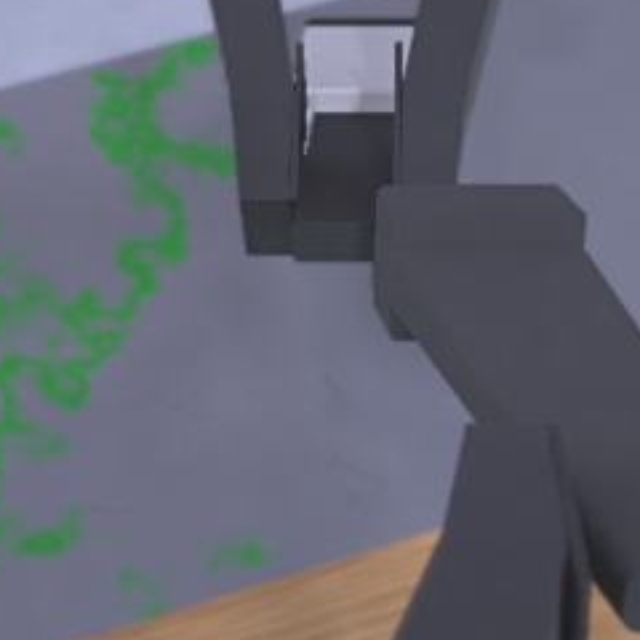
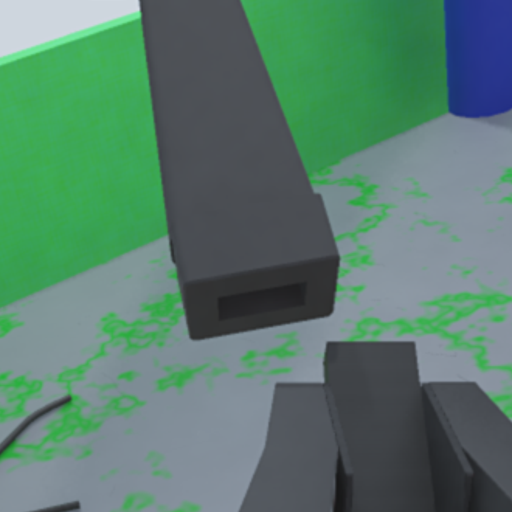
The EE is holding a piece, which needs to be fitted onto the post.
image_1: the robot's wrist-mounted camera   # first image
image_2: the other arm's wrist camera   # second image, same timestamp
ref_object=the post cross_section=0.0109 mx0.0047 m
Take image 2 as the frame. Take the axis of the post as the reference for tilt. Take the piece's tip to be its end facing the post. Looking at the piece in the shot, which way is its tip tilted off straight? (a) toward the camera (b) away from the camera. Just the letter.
b

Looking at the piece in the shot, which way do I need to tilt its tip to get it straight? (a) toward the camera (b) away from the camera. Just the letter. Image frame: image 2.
a

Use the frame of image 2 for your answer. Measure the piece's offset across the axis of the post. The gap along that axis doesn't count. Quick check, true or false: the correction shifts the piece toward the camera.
False

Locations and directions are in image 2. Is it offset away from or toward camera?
Toward

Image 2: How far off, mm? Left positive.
12.8 mm

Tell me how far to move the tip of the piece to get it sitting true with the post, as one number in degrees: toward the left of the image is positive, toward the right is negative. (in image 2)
10°
